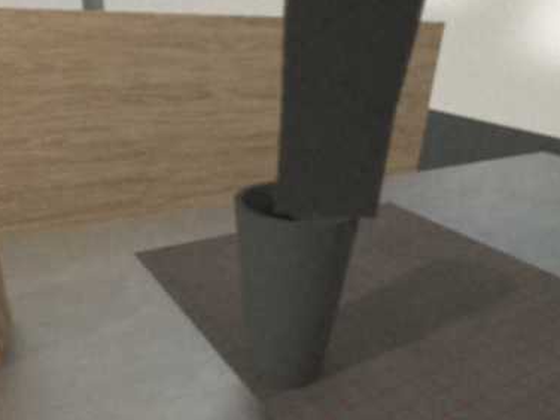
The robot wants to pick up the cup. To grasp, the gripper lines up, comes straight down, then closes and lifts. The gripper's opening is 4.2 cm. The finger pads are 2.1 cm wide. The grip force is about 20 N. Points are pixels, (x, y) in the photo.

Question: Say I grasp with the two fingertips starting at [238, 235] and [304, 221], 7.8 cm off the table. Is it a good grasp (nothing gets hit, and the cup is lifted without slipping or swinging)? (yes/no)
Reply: no
